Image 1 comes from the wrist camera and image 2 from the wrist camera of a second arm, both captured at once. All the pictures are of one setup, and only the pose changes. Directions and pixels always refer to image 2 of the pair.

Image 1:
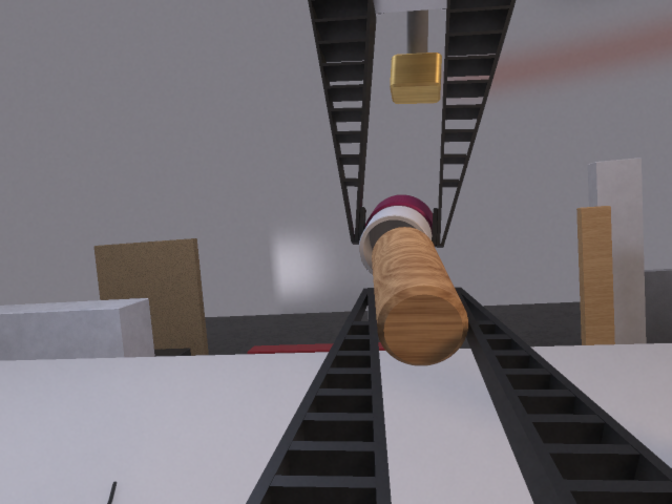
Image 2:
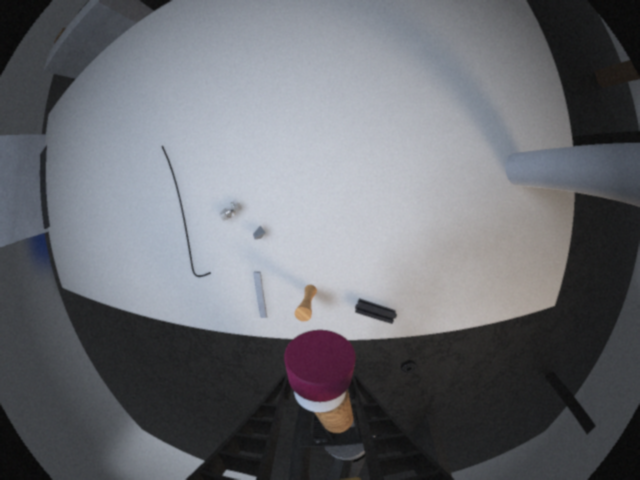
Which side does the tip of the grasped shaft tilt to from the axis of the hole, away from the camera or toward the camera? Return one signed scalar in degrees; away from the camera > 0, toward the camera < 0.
-2
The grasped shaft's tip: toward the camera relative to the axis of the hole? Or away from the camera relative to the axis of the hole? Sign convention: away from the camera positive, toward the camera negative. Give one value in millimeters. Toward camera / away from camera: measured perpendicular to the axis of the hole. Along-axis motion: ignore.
0
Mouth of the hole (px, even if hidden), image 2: (320, 390)

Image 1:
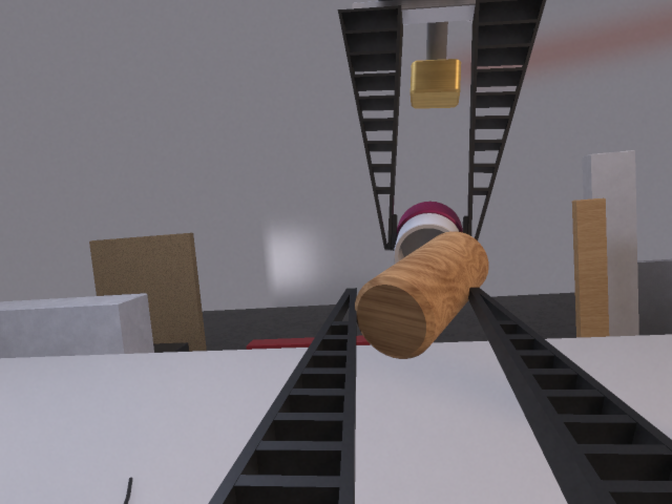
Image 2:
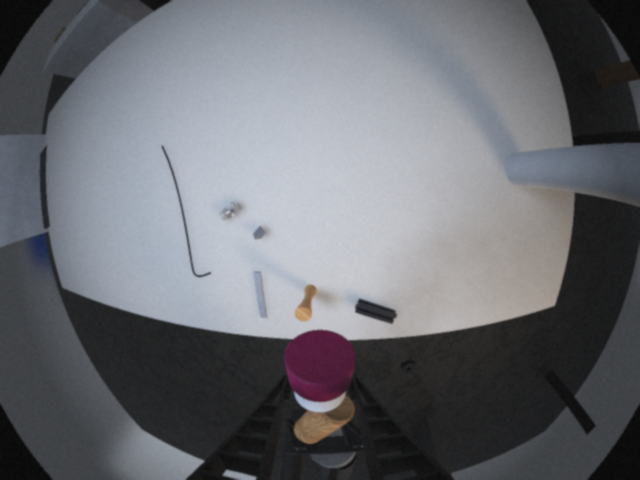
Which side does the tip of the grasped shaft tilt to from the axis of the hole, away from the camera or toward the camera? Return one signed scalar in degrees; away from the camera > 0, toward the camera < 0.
4
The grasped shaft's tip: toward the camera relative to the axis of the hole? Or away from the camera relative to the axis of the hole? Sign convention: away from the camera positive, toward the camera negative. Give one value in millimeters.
-4
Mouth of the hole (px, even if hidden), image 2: (320, 390)

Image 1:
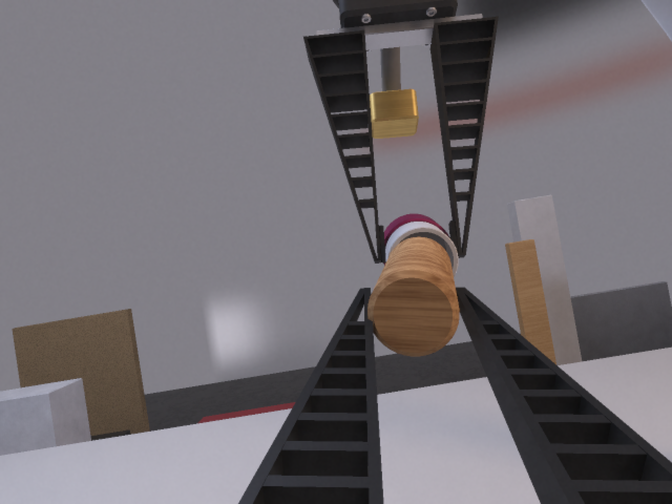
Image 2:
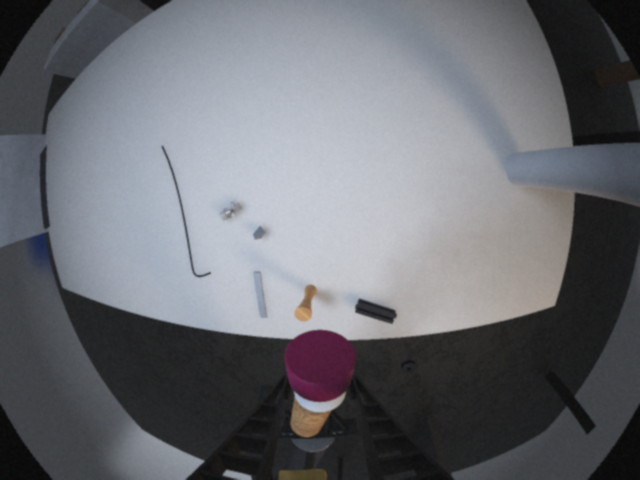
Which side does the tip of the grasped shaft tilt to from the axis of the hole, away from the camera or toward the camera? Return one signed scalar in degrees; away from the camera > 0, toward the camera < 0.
1
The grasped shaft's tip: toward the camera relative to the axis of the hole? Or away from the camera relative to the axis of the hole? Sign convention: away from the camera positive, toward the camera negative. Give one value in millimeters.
0
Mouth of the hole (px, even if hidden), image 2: (320, 390)

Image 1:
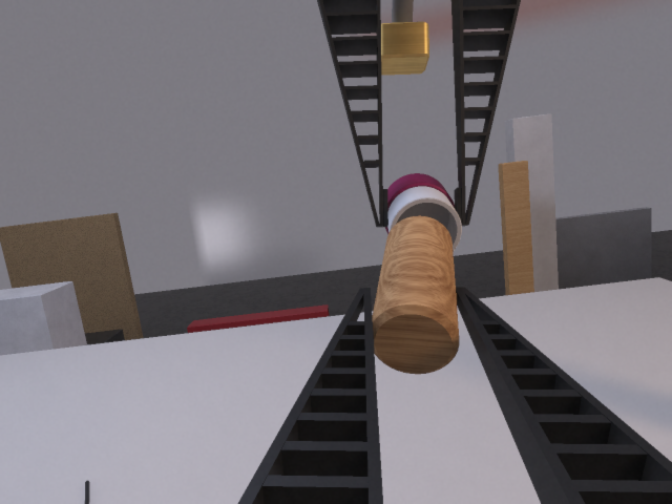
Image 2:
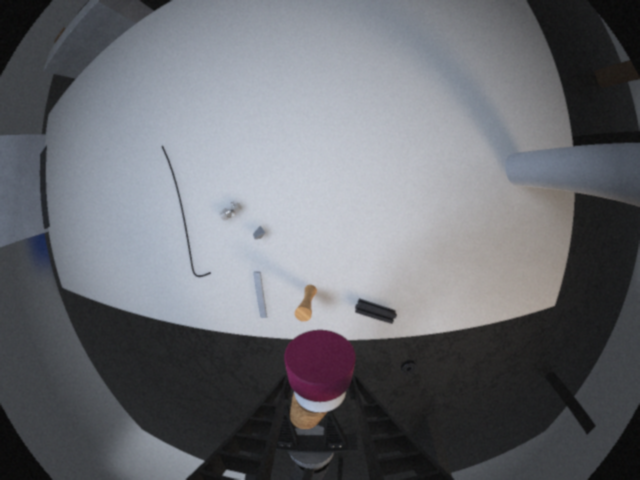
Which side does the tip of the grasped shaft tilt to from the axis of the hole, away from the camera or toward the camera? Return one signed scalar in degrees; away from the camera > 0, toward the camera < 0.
-7
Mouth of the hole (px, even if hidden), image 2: (320, 390)

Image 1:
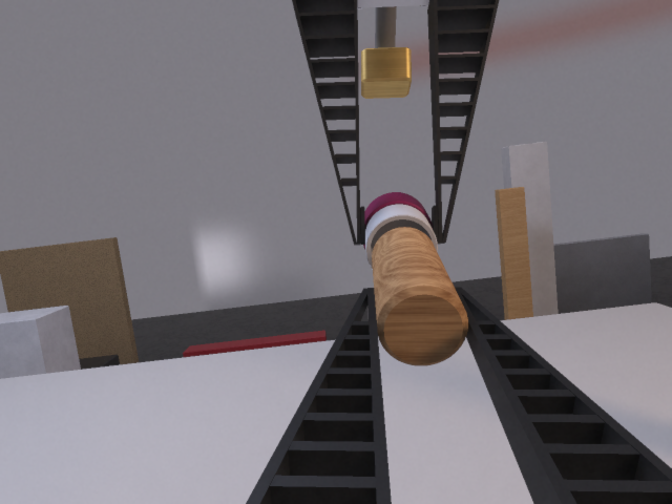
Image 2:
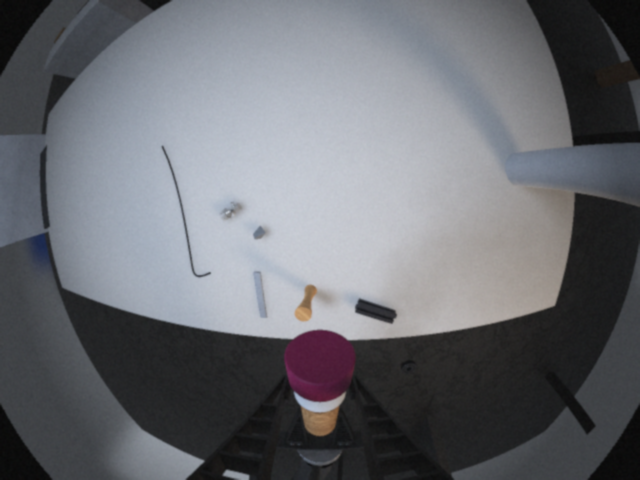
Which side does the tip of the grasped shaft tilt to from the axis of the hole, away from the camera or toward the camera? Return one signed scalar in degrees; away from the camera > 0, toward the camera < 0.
0
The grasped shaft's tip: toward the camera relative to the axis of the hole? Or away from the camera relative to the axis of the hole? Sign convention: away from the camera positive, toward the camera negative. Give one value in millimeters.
0
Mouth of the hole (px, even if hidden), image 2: (320, 390)

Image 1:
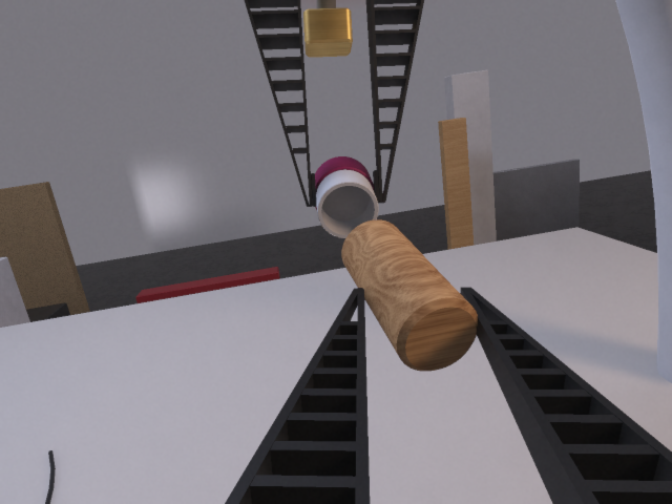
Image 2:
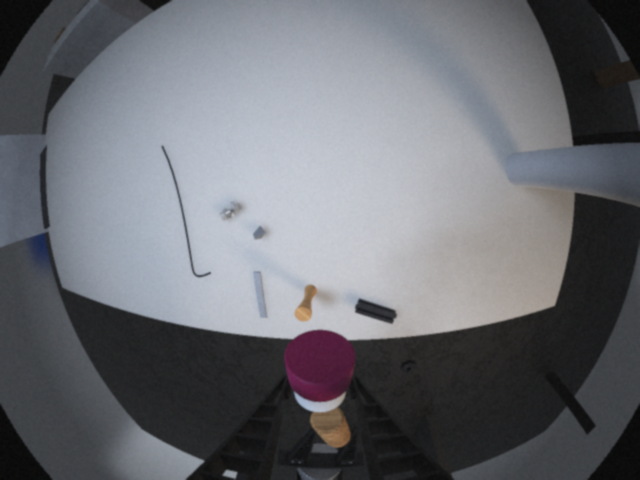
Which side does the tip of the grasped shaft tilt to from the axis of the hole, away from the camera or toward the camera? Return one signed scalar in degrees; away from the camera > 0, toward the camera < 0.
0
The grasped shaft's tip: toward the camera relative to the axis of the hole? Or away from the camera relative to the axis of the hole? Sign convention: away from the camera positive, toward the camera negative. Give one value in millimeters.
-3
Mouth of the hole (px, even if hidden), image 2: (320, 390)
